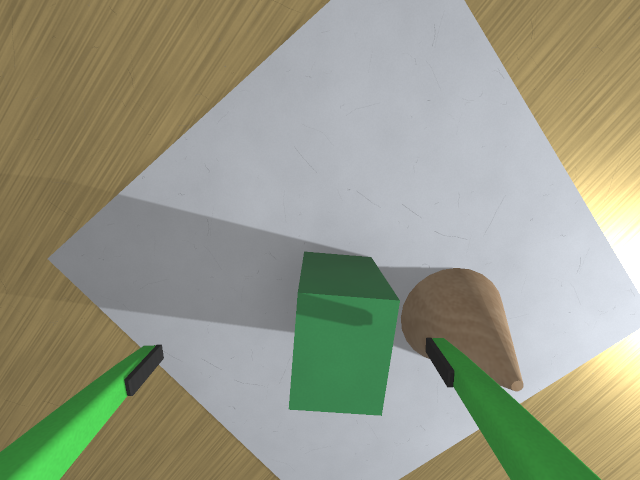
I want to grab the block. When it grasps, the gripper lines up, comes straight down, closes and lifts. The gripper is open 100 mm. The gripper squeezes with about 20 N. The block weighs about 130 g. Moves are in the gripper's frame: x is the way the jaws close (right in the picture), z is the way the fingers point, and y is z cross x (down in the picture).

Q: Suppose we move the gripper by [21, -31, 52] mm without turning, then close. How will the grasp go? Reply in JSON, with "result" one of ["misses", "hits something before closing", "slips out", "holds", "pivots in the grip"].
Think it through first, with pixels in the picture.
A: Open fingertips: [245, 240] and [433, 236]
Their height above the table: 20 mm
Way in: clear.
Between the pads: nothing. They close 9 mm to the side of it.
Answer: {"result": "misses"}
